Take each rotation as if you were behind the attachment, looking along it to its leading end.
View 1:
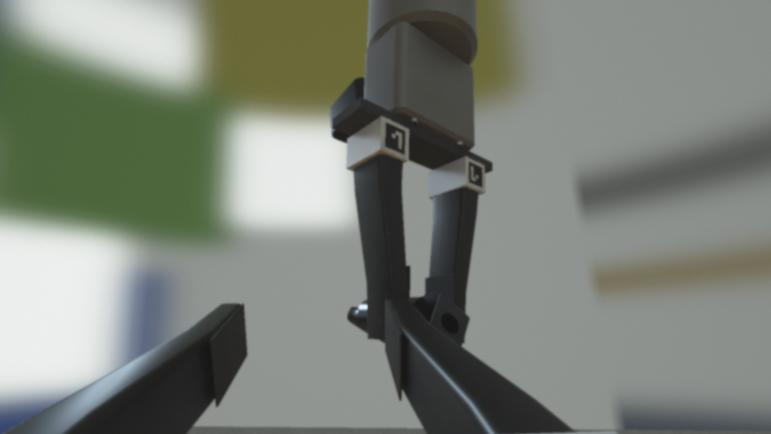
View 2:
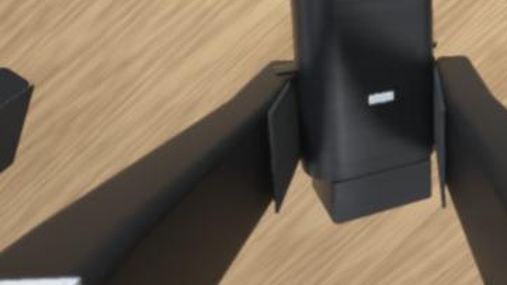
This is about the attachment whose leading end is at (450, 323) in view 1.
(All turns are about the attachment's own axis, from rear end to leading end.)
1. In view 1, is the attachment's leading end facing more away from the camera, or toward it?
Toward
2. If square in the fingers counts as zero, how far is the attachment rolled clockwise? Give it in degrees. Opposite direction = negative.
-25
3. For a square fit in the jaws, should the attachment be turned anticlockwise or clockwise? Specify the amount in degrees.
25° clockwise
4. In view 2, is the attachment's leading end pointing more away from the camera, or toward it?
Away
